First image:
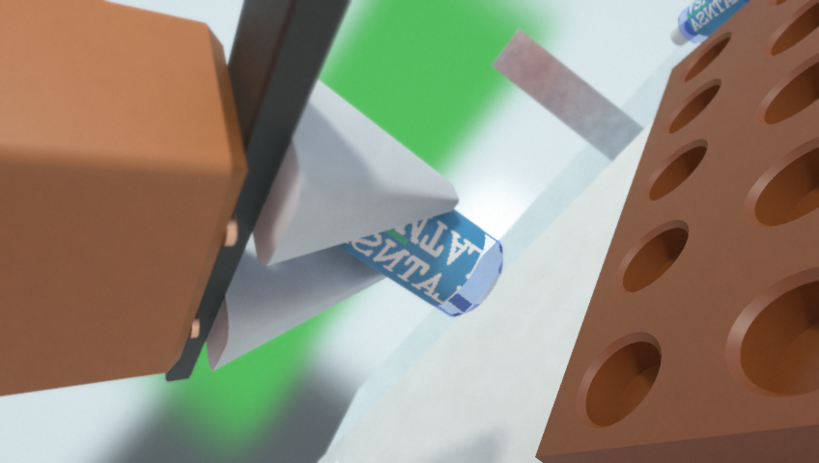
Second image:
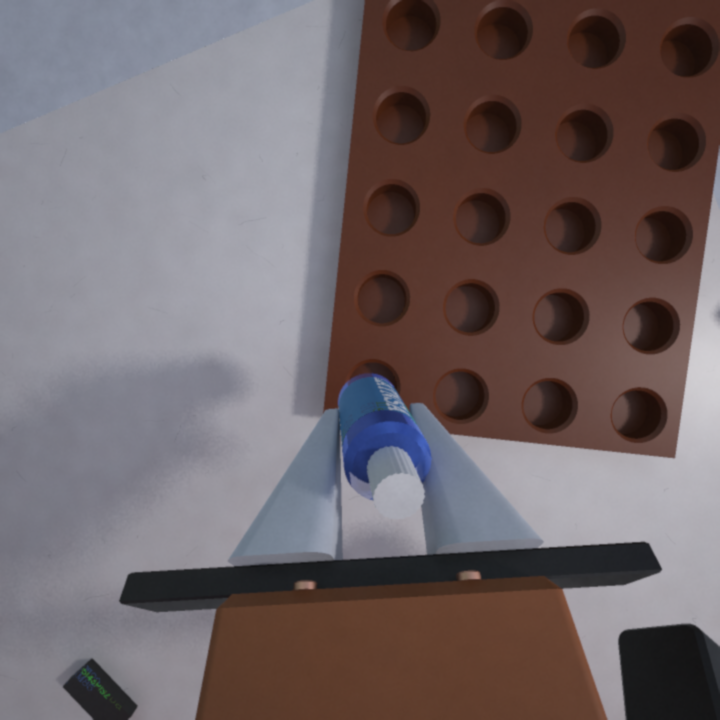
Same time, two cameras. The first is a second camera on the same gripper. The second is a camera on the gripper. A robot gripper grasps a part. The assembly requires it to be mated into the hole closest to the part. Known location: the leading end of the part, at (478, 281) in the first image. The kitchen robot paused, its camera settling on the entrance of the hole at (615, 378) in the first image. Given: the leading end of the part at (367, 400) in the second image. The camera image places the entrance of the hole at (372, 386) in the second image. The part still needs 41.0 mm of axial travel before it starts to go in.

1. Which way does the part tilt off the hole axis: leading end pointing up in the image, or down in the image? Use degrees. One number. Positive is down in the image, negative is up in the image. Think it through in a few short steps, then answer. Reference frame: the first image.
Leading end at (478, 281)
20 mm back along its center line: (412, 237)
If it were straight, that would be at (413, 231)
The difference has a component of 4.9 px down in the image
At about 4.21 px/mm, that's 4.9 / 4.21 = 1.2 mm
Its rear end leans asin(1.2 / 20) = 3° that way, so its leading end points up in the image
So: -3
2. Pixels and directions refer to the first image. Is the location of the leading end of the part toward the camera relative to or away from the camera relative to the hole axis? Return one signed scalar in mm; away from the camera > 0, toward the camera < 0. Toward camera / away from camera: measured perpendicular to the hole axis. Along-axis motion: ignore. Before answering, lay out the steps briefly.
Leading end at (478, 281), hole at (615, 378)
Gap along the axis ≈ 41.0 mm
Pushed straight in, it lands at (608, 381)
Its miss has a component of 3.3 px away from the camera
Scale that way ≈ 2.25 px/mm
Offset = 3.3 / 2.25 = 1.5 mm
So: 1.5
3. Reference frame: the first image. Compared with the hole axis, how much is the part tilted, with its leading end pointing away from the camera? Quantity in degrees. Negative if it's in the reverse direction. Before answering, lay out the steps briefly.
If it were straight, the part would be seen about 78° from end-on
It's seen about 66° from end-on
Its rear end leans 78 - 66 = 12° toward the camera, so its leading end points away from the camera
So: 12
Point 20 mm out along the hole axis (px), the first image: (551, 328)
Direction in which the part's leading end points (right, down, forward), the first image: [0.80, 0.54, 0.25]
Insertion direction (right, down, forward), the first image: [0.79, 0.61, 0.04]
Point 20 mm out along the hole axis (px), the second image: (372, 392)
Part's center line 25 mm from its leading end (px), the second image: (376, 427)
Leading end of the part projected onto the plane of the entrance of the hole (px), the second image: (368, 387)
